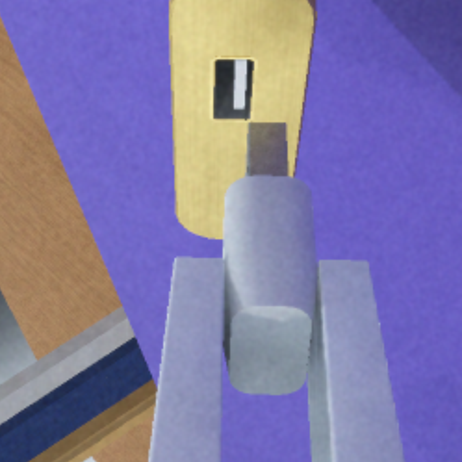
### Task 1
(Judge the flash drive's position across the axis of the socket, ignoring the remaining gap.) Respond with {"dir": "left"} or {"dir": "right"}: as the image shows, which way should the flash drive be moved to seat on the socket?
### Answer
{"dir": "left"}
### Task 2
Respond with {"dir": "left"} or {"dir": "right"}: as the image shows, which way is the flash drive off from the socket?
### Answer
{"dir": "right"}
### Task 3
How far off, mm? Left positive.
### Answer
-4.0 mm
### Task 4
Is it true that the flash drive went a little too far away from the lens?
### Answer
No
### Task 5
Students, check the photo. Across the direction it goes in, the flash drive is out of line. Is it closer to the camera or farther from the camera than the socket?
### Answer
Closer
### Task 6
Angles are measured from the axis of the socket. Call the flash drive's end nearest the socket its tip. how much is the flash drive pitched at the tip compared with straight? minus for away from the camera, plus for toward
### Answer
-18°
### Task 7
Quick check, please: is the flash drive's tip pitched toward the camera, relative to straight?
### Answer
No
